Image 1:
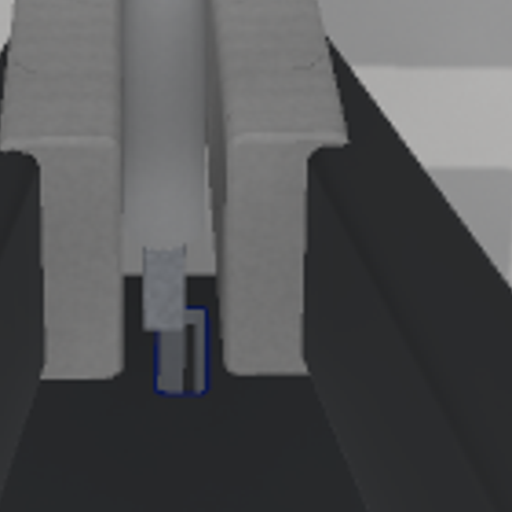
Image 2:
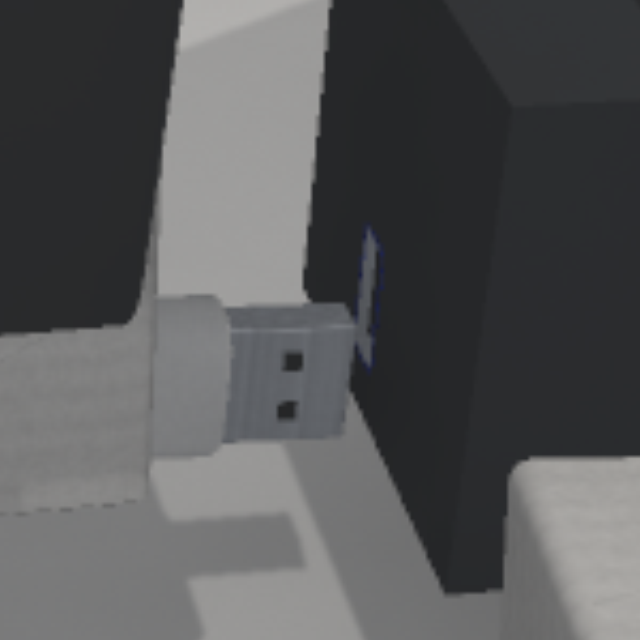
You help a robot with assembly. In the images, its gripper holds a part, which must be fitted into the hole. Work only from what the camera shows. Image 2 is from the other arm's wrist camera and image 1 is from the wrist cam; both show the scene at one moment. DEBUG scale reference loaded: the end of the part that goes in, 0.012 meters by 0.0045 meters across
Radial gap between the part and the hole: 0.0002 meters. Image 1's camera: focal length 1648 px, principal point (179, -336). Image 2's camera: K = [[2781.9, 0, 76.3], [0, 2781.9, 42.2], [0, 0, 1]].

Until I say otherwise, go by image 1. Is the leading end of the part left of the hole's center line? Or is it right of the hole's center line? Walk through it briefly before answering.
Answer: Tip at (163, 291), hole at (181, 348)
Gap along the axis ≈ 2.4 mm
Pushed straight in, it lands at (163, 308)
Its miss has a component of 18.7 px left
Scale that way ≈ 9.02 px/mm
Offset = 18.7 / 9.02 = 2.1 mm
Final answer: Left

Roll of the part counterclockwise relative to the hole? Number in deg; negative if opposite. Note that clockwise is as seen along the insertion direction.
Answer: 3

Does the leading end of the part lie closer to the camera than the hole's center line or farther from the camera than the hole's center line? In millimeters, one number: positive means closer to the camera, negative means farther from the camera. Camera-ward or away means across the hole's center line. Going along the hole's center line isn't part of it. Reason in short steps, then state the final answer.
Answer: Image 1: tip at (163, 291), hole at (181, 348)
Image 2: tip at (344, 370), hole at (368, 298)
Let g be the gap along the axis, d the offset away from image 1's camera, and s the offset to the right in image 1
s ≈ -2.1 mm
In image 1 it looks 5.9 mm out along the axis: 0.75 g + 0.67 d = 5.9
In image 2 it looks 6.4 mm across the axis (down is positive): 0.83 d - 0.56 s = 6.4
Solving: g = 2.2 mm, d = 6.3 mm
Final answer: -6.3

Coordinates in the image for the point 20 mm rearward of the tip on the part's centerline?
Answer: (163, 143)

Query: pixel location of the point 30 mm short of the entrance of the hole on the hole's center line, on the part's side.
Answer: (182, 112)

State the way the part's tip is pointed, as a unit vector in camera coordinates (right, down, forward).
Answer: [0.00, 0.93, 0.37]

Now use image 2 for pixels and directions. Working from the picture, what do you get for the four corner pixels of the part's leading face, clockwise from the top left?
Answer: (344, 300), (358, 326), (343, 439), (330, 411)

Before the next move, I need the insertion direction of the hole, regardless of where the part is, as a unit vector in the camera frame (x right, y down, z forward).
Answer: [0.98, -0.05, 0.18]

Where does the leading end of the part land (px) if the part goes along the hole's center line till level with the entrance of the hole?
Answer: (368, 368)

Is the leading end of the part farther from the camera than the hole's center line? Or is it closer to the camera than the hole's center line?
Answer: Farther

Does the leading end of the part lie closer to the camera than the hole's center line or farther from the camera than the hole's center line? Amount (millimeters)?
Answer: 1.9 mm farther
